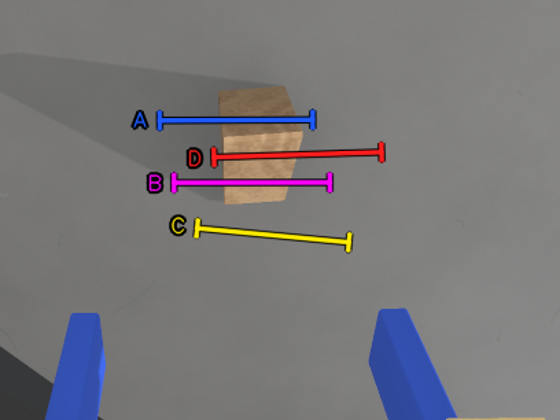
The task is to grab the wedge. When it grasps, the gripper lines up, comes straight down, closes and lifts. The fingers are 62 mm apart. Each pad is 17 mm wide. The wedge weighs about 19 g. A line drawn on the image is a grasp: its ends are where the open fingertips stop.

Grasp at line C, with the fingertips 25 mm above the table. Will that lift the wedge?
No
